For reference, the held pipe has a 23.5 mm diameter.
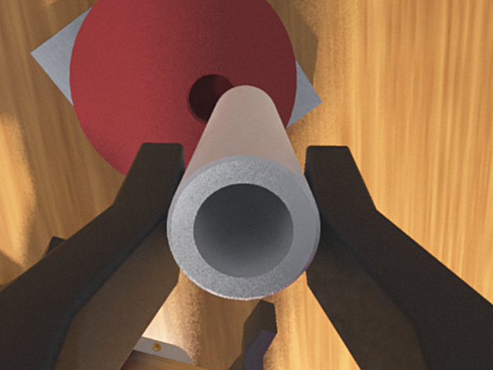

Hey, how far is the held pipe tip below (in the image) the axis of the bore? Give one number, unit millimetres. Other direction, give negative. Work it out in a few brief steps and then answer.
Tip at (245, 117), bore at (212, 98)
Gap along the axis ≈ 74.3 mm
Pushed straight in, it lands at (222, 93)
Its miss has a component of 5.2 px toward the top of the picture
Scale that way ≈ 2.02 px/mm
Offset = 5.2 / 2.02 = 2.6 mm
=> -2.6
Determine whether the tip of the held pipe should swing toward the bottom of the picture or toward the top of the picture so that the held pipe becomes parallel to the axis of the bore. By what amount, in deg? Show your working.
Tip at (245, 117)
50 mm back along its center line: (244, 141)
If it were straight, that would be at (272, 145)
The difference has a component of 4.5 px toward the top of the picture
At about 3.44 px/mm, that's 4.5 / 3.44 = 1.3 mm
Its rear end leans asin(1.3 / 50) = 1° that way, so its tip points toward the bottom of the picture
=> Up, 1°
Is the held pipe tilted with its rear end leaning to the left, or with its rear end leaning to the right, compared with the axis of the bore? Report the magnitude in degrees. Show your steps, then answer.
Tip at (245, 117)
50 mm back along its center line: (244, 141)
If it were straight, that would be at (272, 145)
The difference has a component of 26.8 px to the left
At about 3.45 px/mm, that's 26.8 / 3.45 = 7.8 mm
Its rear end leans asin(7.8 / 50) = 9° that way, so its tip points to the right
=> Left, 9°
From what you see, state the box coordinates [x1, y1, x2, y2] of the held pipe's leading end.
[213, 85, 276, 148]
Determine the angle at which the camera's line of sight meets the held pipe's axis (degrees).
8°
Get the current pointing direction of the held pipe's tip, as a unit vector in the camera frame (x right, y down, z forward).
[0.02, -0.27, 0.96]
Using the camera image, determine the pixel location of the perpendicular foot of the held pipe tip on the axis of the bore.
(232, 124)
